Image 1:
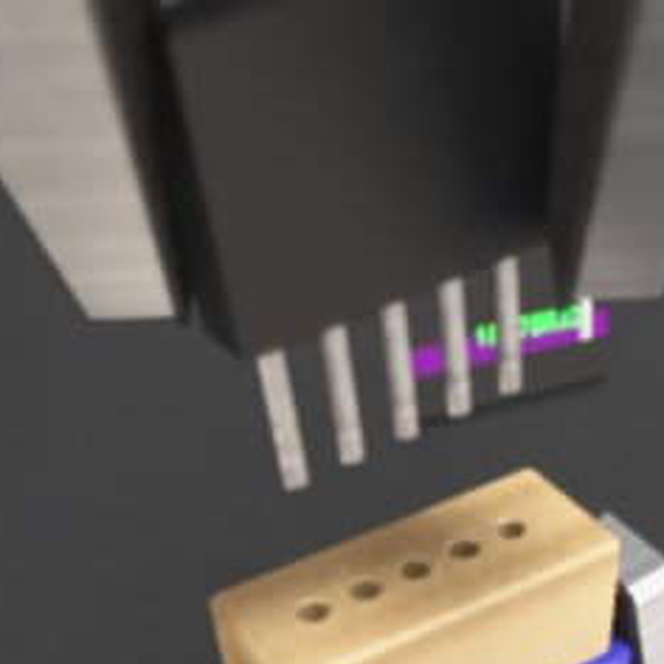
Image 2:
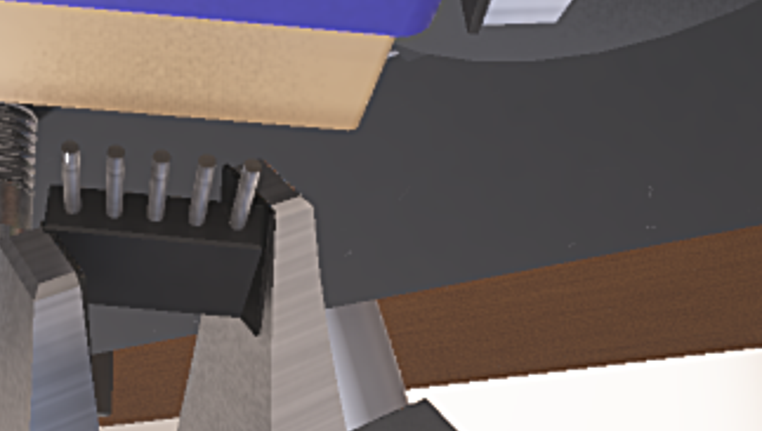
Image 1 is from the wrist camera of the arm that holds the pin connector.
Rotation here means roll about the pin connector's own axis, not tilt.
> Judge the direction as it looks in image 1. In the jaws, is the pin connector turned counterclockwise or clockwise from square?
Counterclockwise
